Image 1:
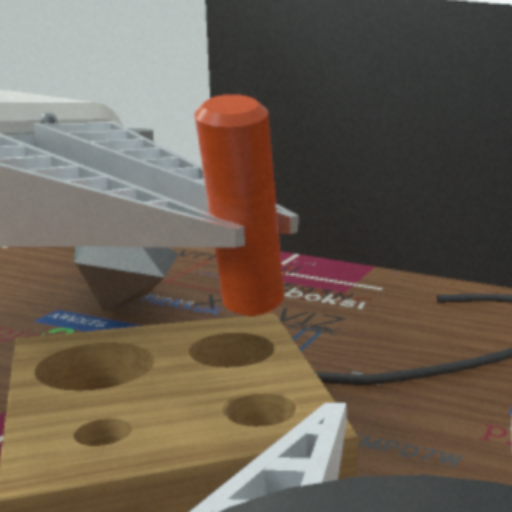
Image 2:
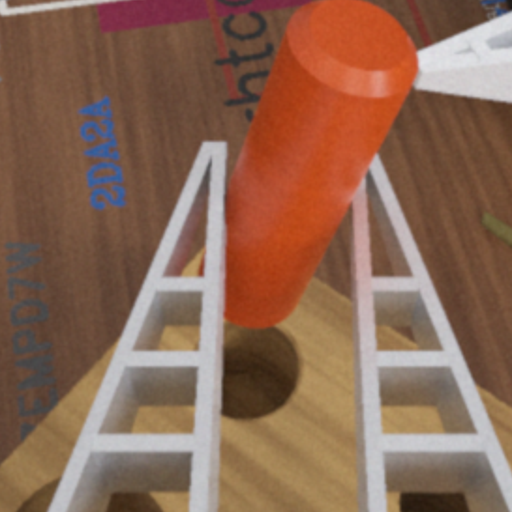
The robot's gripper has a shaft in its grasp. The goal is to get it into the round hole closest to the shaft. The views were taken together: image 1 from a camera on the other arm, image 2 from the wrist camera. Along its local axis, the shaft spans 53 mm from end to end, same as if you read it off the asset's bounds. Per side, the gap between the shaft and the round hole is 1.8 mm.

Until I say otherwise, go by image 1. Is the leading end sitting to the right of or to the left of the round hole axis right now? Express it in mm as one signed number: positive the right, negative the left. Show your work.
Leading end at [254, 303], round hole at [260, 407]
Gap along the axis ≈ 30.9 mm
Pushed straight in, it lands at [257, 406]
Its miss has a component of 3.6 px to the left
Scale that way ≈ 3.68 px/mm
Offset = 3.6 / 3.68 = 1.0 mm
Answer: -1.0
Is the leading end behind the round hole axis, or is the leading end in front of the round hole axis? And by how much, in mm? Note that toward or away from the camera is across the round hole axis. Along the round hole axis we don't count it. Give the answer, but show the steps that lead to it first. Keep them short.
Image 1: leading end at [254, 303], round hole at [260, 407]
Image 2: leading end at [246, 289], round hole at [244, 365]
Let g be the gap along the axis, d the offset away from image 1's camera, and s the offset to the right in image 1
s ≈ -1.0 mm
In image 1 it looks 27.3 mm out along the axis: 0.87 g + 0.49 d = 27.3
In image 2 it looks 11.2 mm out along the axis: 0.4 g - 0.61 d + 0.69 s = 11.2
Solving: g = 30.9 mm, d = 0.8 mm
Answer: 0.8 mm behind
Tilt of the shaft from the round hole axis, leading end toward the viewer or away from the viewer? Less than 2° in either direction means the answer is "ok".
away
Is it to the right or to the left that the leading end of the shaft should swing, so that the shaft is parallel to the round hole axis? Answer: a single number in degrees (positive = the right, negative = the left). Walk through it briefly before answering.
Leading end at [254, 303]
50 mm back along its center line: [232, 117]
If it were straight, that would be at [248, 105]
The difference has a component of 16.6 px to the left
At about 4.56 px/mm, that's 16.6 / 4.56 = 3.6 mm
Its rear end leans asin(3.6 / 50) = 4° that way, so its leading end points to the right
Answer: -4
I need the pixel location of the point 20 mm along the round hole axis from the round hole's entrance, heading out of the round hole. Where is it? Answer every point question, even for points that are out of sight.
[259, 342]
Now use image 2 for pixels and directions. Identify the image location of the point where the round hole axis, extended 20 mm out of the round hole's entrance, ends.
[245, 313]
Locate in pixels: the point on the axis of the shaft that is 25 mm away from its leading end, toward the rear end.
[291, 187]
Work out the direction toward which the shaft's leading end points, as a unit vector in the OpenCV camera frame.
[-0.27, 0.63, 0.73]
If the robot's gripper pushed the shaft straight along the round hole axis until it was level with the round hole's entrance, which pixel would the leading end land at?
[243, 372]
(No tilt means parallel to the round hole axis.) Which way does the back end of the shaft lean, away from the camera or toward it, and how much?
Away from the camera, 6 degrees.
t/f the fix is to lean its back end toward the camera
true
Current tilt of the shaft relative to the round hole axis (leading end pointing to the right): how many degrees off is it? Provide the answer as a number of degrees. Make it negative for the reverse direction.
-13
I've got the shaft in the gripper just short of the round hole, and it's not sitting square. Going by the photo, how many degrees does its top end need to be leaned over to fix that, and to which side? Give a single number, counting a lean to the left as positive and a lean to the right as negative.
13°
